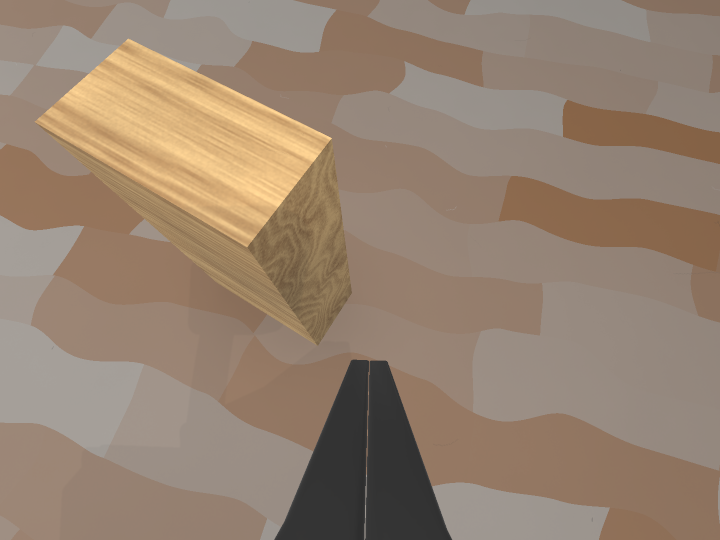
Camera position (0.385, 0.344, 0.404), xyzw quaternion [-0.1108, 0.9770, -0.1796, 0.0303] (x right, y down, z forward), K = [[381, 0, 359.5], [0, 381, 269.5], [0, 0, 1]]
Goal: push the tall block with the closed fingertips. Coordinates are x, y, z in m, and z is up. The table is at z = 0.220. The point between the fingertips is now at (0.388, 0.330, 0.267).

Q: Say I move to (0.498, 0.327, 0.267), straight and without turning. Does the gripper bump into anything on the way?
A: No

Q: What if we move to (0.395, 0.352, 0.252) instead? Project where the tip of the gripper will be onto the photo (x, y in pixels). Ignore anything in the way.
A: (336, 433)

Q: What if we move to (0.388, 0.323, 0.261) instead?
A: (372, 355)
